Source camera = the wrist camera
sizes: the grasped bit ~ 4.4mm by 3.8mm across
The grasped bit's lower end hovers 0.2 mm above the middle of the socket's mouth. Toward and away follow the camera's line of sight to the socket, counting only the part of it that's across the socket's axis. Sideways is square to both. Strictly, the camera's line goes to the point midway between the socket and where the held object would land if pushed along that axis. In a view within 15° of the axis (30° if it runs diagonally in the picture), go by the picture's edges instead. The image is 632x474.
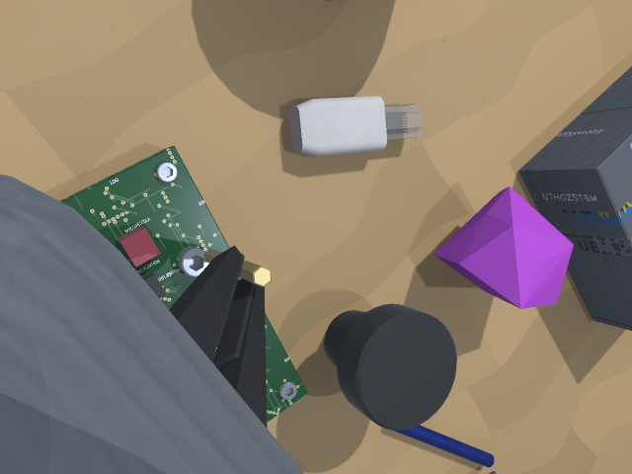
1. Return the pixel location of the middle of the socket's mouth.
[196, 263]
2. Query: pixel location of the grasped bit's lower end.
[211, 256]
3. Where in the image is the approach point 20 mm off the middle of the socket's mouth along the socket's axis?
[214, 274]
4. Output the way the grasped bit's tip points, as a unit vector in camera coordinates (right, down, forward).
[-0.40, -0.06, 0.91]
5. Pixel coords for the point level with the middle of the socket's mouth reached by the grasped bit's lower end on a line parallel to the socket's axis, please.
[211, 256]
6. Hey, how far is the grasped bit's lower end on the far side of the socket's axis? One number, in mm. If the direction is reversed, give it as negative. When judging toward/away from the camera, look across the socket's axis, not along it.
2.6
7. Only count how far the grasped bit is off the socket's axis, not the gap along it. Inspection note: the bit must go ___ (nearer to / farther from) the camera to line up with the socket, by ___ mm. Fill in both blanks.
Nearer to, 2.6 mm
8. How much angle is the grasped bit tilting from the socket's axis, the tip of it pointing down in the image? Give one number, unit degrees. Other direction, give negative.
1
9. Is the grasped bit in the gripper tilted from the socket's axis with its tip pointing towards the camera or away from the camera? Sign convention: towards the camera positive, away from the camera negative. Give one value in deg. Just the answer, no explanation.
-2
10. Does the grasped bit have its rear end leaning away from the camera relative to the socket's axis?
no
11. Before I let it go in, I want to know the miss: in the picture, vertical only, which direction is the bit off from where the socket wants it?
Up
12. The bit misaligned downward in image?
No
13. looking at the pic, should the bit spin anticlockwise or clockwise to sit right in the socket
clockwise
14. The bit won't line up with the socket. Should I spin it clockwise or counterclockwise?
Spin it 8° clockwise.
